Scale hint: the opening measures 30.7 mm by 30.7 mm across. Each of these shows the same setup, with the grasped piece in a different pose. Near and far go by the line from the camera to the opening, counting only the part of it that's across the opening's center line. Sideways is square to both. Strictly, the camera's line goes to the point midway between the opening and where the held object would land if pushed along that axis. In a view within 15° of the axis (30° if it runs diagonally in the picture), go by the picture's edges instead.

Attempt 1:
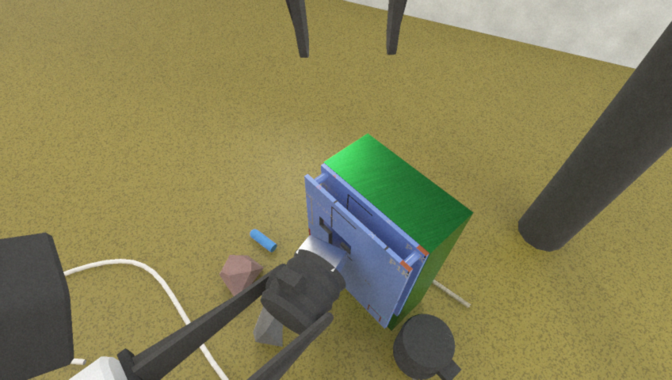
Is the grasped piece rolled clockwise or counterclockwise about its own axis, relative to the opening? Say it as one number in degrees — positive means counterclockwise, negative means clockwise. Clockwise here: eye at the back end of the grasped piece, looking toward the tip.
+10
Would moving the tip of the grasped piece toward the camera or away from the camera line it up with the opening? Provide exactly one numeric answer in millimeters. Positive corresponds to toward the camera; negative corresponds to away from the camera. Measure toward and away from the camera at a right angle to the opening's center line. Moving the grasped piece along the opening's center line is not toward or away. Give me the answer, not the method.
-2.1
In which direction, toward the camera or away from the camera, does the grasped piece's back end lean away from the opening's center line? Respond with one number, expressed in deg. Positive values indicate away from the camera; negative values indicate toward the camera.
-7
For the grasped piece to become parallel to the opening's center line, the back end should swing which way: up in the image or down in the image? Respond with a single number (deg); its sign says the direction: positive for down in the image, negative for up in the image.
-14
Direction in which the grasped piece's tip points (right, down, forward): [0.53, -0.67, 0.52]

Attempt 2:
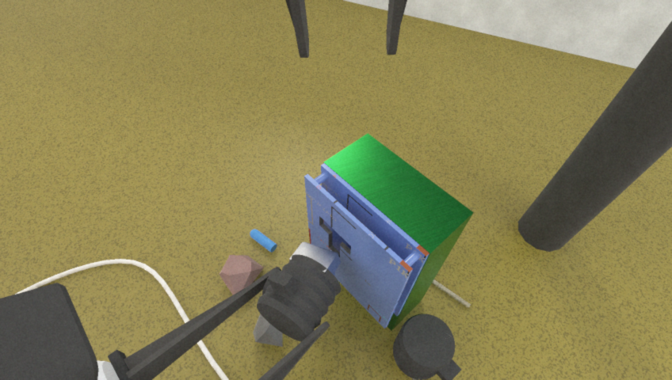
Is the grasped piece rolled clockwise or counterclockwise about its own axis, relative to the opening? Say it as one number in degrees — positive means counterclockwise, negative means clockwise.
+19
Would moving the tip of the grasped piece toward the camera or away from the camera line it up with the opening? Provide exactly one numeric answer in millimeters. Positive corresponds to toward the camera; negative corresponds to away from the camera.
+4.6
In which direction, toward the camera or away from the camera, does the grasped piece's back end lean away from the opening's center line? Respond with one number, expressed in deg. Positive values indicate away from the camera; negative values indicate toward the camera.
-10
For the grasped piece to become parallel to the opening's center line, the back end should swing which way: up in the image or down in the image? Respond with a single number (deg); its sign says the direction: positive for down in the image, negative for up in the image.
-14
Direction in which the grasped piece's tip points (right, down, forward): [0.50, -0.65, 0.57]

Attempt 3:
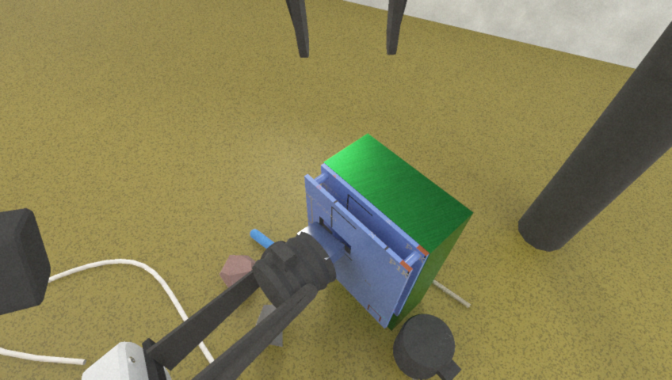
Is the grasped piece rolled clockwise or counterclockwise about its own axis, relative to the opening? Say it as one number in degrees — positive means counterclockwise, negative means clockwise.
+7
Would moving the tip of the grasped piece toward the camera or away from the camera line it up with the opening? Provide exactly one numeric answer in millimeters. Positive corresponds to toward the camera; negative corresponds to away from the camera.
+0.2
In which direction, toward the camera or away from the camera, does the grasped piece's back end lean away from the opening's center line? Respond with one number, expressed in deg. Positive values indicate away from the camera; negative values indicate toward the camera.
-4
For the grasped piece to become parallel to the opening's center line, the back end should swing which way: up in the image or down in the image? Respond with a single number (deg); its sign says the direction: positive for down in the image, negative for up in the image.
+2
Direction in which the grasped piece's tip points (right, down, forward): [0.73, -0.49, 0.48]
